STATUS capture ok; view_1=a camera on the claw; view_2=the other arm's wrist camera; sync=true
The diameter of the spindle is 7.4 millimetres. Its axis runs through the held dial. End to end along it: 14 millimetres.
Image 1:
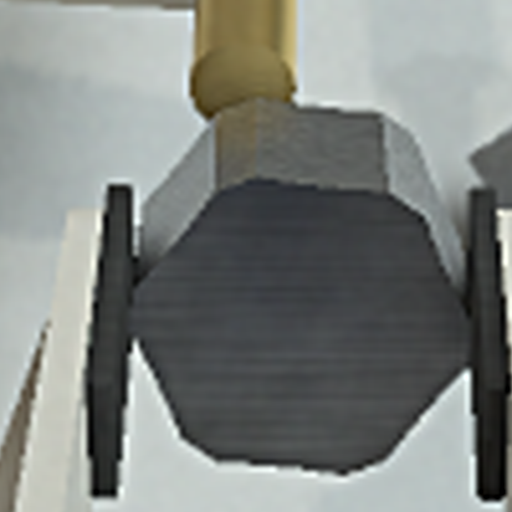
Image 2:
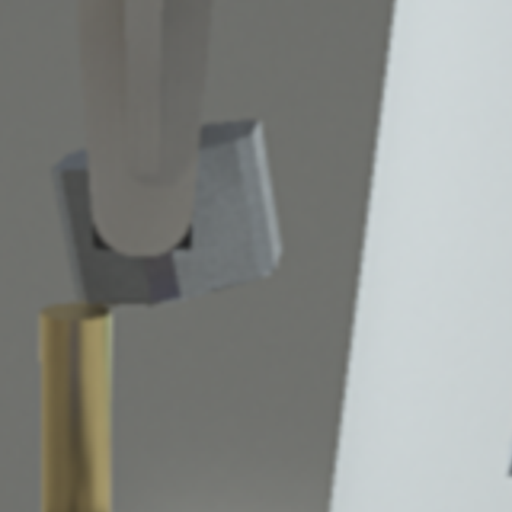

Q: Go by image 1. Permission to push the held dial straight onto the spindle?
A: No. Swing the held dial's back end 11 degrees away from the camera, pivoting on its leading end. Move the held dial 4 mm left and 11 mm towards the camera. Then slide it straight on.
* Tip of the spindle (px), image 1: (242, 88)
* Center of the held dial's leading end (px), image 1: (299, 240)
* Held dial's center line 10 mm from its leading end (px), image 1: (300, 301)
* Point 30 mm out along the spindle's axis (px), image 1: (229, 354)
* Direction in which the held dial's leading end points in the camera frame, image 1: [-0.03, -0.37, 0.93]
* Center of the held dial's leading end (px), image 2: (180, 277)
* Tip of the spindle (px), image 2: (75, 311)
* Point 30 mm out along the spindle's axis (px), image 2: (75, 17)
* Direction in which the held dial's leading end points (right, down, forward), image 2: [0.19, 0.94, 0.28]
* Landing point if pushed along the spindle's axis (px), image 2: (180, 303)
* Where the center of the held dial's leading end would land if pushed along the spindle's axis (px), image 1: (299, 217)
